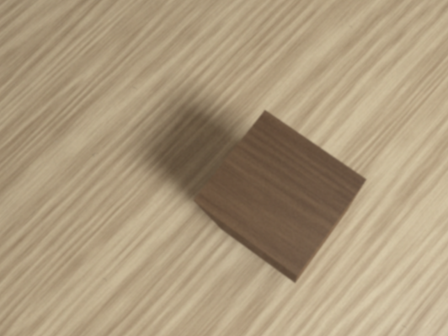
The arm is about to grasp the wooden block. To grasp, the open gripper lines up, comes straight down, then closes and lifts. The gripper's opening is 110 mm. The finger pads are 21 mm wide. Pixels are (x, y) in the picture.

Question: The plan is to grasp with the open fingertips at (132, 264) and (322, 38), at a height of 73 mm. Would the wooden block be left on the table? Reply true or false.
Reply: true
